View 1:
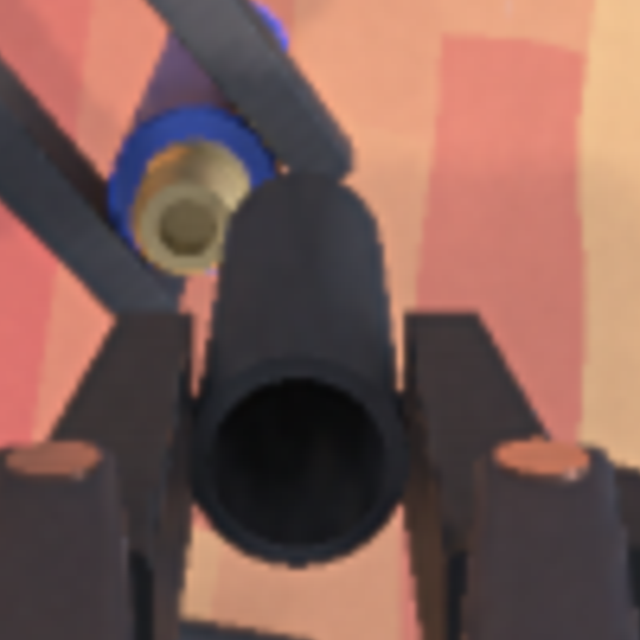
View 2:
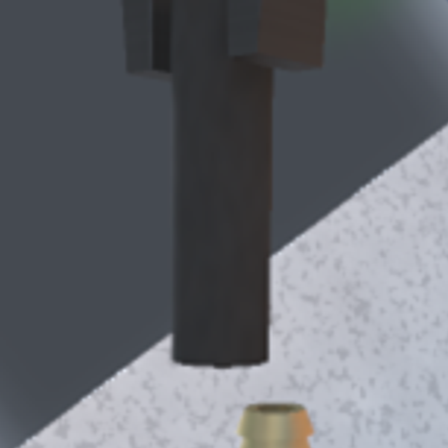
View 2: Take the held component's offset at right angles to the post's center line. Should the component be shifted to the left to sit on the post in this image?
No
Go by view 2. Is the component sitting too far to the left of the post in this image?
Yes
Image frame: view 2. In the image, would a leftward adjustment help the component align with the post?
No
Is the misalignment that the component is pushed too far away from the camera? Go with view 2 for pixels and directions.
Yes
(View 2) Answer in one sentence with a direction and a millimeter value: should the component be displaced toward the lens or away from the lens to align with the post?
It should be displaced 7.3 mm toward the lens.
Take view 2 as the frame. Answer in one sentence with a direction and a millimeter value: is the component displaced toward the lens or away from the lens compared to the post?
It is displaced 7.3 mm away from the lens.
